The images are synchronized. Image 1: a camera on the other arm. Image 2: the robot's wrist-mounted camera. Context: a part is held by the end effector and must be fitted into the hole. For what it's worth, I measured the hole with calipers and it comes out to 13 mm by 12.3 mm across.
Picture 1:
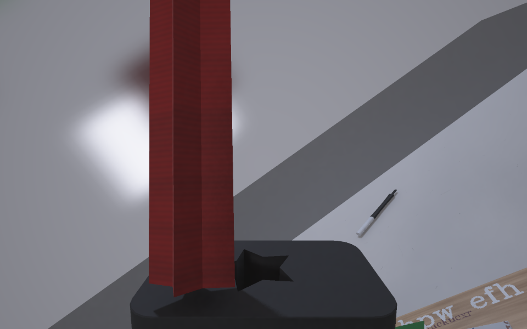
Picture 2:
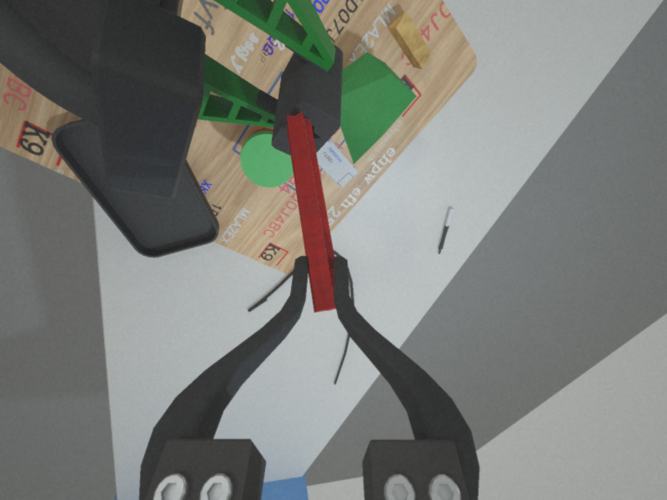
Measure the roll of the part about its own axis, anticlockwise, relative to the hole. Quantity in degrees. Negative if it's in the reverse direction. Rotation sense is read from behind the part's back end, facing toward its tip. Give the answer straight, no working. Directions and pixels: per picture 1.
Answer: 6
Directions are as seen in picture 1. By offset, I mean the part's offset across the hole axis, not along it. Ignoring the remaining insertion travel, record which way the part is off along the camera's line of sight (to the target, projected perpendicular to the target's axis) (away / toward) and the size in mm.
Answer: Toward, 7.3 mm
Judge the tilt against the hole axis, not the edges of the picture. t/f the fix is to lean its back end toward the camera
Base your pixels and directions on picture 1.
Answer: true
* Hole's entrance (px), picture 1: [255, 267]
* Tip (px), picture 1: [196, 280]
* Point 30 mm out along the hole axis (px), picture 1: [254, 63]
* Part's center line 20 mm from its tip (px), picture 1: [195, 122]
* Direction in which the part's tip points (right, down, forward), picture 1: [0.02, 1.00, -0.07]
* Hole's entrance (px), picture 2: [306, 134]
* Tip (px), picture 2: [297, 120]
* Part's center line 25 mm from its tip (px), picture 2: [305, 172]
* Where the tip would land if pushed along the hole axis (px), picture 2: [297, 116]
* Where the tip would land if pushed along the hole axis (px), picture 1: [197, 299]
